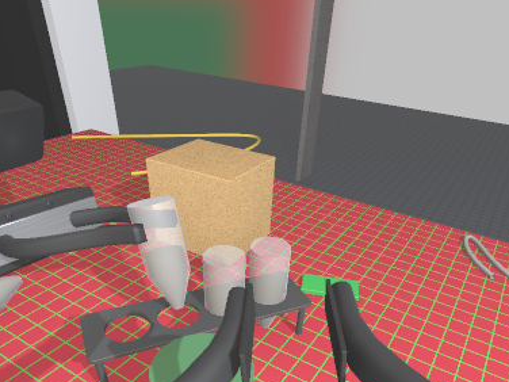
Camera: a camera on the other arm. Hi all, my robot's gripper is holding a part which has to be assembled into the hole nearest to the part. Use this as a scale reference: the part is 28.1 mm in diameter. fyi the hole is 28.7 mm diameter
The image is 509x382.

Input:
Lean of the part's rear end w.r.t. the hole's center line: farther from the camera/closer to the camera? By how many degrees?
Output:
farther, 15°

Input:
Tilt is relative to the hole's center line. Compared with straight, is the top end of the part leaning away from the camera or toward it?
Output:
Away

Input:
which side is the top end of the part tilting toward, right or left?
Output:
left

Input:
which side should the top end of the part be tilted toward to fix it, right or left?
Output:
right

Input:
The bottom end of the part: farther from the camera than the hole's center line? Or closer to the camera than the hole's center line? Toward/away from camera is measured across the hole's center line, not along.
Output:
farther

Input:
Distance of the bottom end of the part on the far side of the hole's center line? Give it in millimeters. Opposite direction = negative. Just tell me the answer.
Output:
2.6
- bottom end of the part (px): [178, 306]
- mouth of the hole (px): [178, 314]
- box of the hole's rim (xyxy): [156, 301, 199, 328]
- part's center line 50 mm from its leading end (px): [159, 235]
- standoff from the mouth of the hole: 4.4 mm
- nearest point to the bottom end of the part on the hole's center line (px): [177, 309]
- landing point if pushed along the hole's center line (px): [179, 312]
